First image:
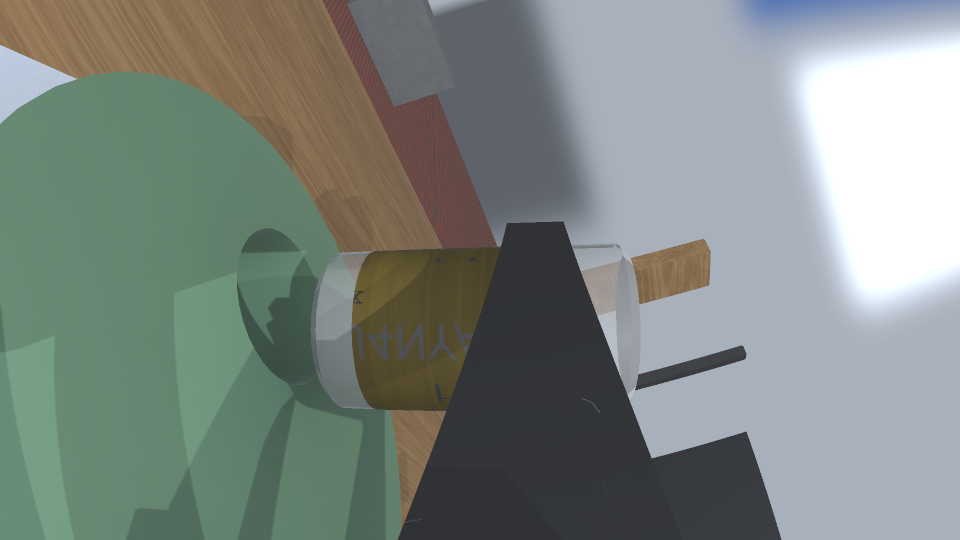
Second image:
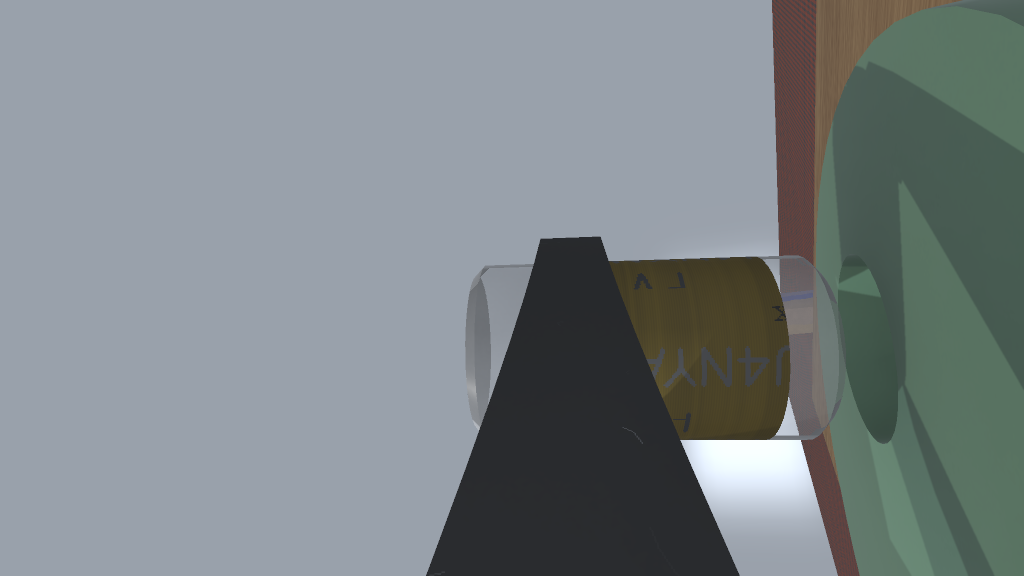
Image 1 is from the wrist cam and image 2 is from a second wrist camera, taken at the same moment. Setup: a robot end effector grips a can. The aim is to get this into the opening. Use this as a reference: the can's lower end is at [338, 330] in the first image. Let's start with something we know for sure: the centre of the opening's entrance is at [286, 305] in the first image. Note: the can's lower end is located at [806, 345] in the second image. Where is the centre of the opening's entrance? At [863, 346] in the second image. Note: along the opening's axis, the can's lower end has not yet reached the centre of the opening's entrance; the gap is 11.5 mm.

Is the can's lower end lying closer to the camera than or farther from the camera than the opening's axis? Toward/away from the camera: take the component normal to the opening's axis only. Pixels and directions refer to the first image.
farther

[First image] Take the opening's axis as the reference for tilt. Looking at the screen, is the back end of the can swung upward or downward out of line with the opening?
downward

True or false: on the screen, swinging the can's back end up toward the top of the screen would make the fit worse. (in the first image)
False

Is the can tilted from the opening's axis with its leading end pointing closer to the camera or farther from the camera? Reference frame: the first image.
closer

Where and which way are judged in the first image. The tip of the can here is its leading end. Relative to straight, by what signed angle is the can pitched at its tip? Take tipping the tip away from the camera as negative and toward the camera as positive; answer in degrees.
+3°
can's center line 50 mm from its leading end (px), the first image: [563, 327]
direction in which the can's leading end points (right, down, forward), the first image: [-0.99, 0.03, 0.11]
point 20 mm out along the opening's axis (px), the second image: [755, 354]
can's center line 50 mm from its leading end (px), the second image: [546, 349]
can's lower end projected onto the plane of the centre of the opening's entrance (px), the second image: [874, 340]
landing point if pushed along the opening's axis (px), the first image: [297, 340]
